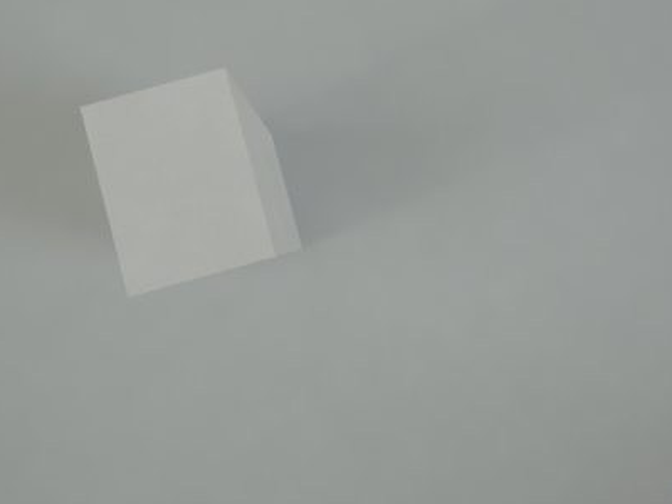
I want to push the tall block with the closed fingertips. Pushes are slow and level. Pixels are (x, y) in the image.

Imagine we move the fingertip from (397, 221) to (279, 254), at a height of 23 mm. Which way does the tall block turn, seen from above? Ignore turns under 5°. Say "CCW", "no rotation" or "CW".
CW
